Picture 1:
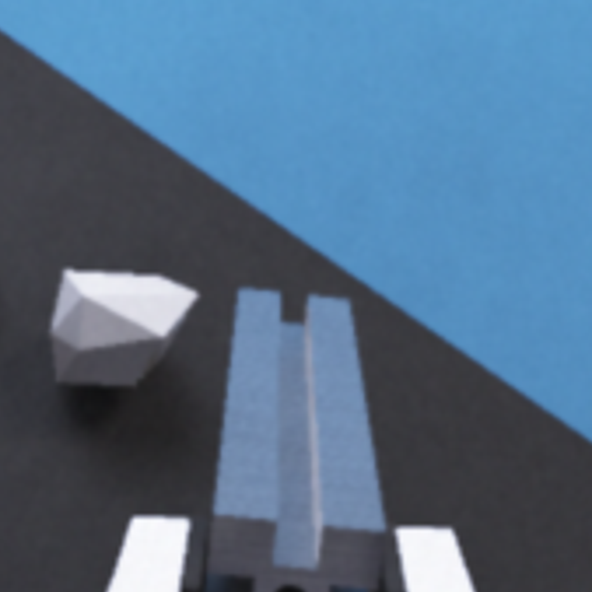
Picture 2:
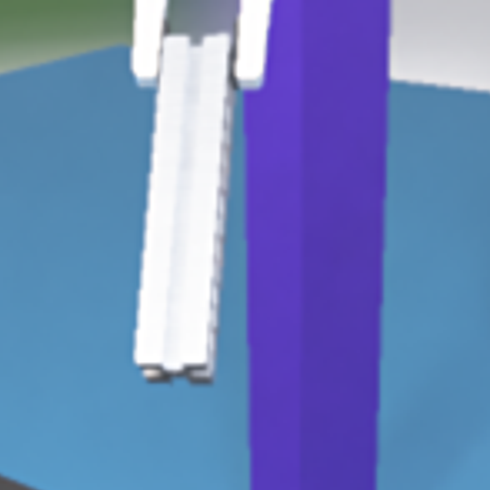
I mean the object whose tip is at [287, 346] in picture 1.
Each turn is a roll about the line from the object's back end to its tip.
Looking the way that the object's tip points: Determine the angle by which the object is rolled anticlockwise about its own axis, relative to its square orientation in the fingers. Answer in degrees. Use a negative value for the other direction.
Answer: -4
